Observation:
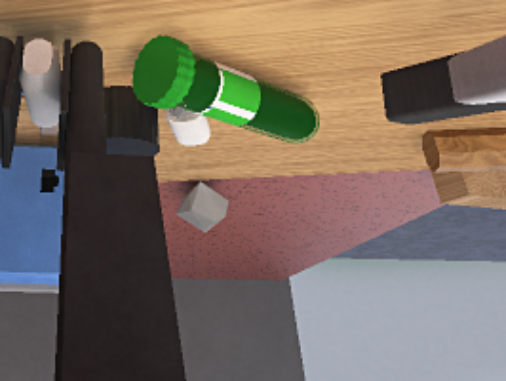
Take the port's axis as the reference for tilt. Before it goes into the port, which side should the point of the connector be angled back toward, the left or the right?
It should be angled back toward the left.
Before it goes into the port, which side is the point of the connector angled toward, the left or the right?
It's angled toward the right.
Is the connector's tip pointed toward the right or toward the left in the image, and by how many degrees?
Toward the right, 5°
